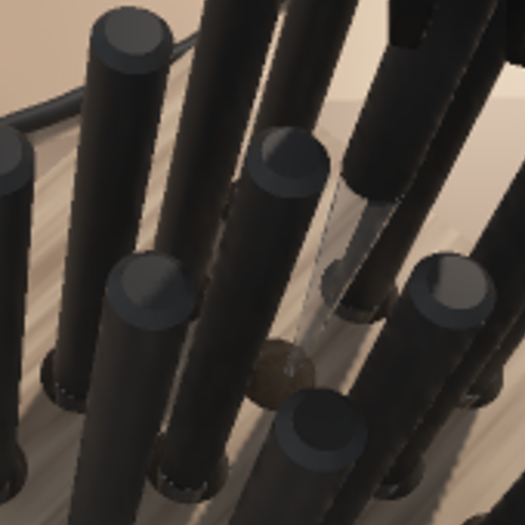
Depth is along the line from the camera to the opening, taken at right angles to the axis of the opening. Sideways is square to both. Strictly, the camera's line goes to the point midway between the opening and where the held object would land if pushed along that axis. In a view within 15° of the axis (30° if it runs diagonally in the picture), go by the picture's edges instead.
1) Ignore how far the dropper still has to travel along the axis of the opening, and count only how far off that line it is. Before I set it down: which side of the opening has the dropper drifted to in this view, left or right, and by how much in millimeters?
Right, 1.3 millimeters

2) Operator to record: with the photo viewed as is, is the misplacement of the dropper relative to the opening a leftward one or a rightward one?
Rightward

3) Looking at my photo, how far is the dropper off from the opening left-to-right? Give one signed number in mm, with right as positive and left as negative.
+1.3 mm
